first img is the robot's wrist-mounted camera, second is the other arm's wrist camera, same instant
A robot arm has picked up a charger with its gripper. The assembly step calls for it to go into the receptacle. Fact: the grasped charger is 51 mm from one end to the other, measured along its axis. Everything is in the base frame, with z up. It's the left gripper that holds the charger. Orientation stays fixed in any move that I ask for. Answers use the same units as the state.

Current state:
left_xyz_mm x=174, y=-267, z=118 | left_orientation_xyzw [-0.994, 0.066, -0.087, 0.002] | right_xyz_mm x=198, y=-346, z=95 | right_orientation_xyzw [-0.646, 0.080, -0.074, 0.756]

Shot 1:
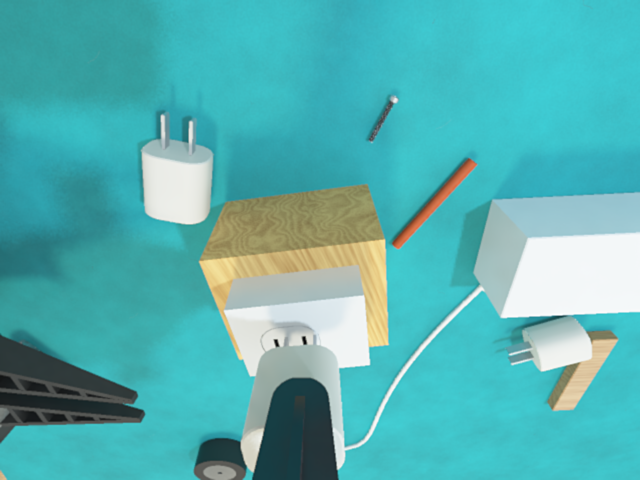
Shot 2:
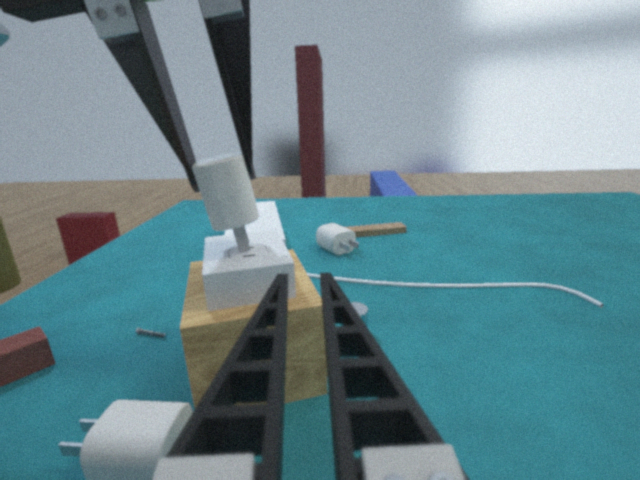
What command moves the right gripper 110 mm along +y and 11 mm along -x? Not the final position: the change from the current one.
x=-11, y=110, z=0
